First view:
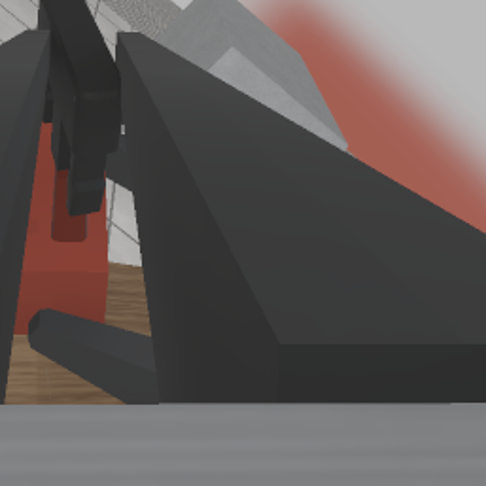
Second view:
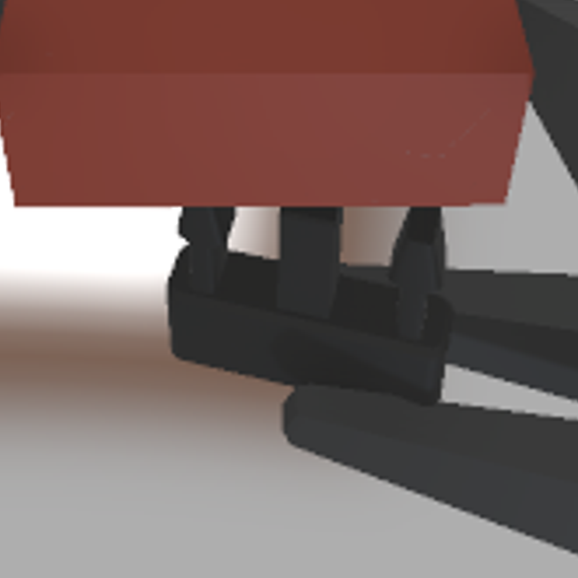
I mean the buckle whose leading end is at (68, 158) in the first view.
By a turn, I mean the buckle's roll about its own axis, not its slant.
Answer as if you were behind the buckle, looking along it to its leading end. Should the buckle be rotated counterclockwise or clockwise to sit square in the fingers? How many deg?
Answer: 15° clockwise
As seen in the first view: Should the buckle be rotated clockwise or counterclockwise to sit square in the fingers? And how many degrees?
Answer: 15° clockwise
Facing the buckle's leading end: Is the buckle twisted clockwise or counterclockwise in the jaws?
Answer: clockwise
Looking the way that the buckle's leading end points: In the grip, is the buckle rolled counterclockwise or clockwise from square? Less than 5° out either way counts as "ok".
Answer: counterclockwise
